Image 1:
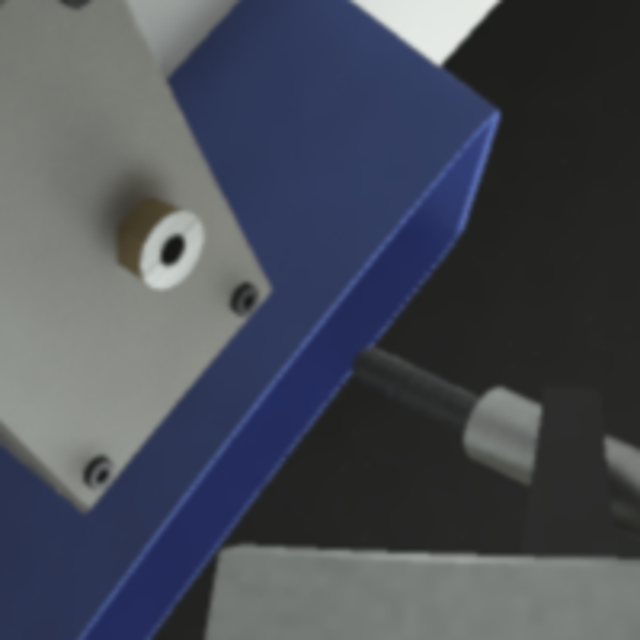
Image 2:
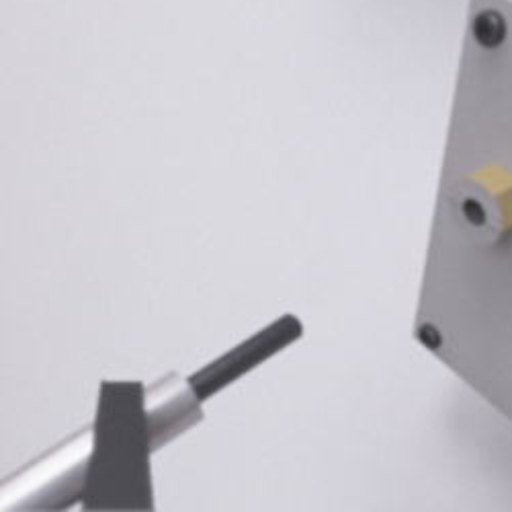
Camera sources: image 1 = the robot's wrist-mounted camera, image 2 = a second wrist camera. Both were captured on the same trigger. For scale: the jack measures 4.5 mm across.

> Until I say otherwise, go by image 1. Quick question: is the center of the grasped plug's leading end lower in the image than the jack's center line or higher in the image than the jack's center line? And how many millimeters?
0.0 mm
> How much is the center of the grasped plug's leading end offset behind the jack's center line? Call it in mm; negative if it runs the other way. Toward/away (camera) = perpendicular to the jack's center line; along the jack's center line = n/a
-1.7
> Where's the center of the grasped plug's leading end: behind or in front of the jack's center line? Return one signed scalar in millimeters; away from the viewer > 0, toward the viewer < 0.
-1.7
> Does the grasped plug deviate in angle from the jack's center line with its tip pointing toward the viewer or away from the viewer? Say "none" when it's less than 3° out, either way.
away
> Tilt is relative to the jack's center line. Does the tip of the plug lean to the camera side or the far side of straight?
It leans to the far side, by 7°.
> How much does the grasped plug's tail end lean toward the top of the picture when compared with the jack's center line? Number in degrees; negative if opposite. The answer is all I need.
3
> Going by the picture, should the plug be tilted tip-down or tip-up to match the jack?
tip-up
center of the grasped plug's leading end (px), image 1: (361, 361)
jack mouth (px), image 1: (172, 250)
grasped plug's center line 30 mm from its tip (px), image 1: (585, 469)
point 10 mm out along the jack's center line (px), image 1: (226, 282)
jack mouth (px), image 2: (474, 212)
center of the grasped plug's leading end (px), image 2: (297, 322)
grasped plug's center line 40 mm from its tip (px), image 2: (42, 490)
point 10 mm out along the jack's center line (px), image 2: (423, 240)
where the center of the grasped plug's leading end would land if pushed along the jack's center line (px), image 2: (475, 222)
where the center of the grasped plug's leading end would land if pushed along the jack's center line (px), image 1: (164, 245)
